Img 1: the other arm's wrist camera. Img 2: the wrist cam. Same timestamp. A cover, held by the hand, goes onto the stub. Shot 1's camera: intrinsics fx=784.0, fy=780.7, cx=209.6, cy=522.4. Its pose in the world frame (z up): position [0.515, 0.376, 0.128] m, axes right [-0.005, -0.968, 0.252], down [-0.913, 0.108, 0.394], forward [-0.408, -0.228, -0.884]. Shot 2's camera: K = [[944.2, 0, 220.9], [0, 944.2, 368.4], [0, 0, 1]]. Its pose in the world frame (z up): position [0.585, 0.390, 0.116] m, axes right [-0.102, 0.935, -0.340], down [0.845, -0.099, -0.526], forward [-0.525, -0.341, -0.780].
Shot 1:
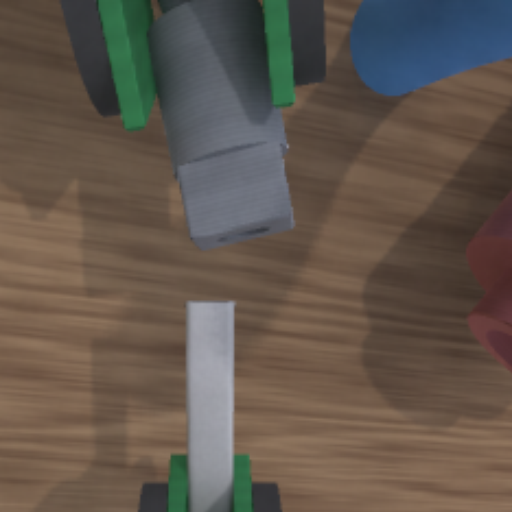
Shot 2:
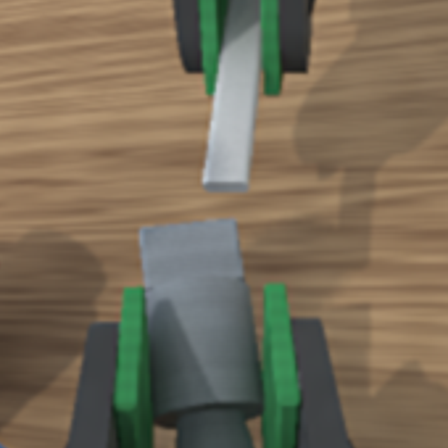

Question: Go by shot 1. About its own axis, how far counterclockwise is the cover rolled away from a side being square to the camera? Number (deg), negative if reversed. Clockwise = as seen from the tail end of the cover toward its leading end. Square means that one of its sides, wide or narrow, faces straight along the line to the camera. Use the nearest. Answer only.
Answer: -3
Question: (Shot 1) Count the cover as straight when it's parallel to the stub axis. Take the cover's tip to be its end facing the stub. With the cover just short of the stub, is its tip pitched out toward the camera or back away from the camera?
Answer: Out toward the camera
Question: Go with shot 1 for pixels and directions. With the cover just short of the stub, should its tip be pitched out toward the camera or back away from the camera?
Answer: Back away from the camera
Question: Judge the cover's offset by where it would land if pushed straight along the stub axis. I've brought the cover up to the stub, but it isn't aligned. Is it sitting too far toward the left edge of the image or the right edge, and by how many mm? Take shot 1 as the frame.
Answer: The right edge, 4.1 mm
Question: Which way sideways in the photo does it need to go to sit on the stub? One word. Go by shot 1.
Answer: left
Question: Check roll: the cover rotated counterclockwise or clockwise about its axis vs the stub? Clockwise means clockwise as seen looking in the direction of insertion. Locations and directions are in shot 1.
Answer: Clockwise
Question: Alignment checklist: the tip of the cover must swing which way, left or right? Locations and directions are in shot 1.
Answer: left
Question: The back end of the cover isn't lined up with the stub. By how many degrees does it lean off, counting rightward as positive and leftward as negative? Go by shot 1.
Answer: -12°
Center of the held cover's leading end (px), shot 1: (244, 234)
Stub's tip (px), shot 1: (210, 301)
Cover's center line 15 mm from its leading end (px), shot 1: (218, 103)
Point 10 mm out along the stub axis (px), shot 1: (210, 214)
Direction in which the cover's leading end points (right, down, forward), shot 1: [0.20, 0.97, 0.14]
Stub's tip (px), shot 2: (225, 187)
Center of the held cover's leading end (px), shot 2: (187, 236)
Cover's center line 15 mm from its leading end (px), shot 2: (201, 347)
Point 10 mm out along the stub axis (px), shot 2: (217, 250)
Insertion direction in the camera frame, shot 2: [0.10, -0.88, 0.46]
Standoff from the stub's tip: 7.8 mm
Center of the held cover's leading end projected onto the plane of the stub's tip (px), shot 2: (194, 187)
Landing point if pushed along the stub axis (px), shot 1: (243, 301)
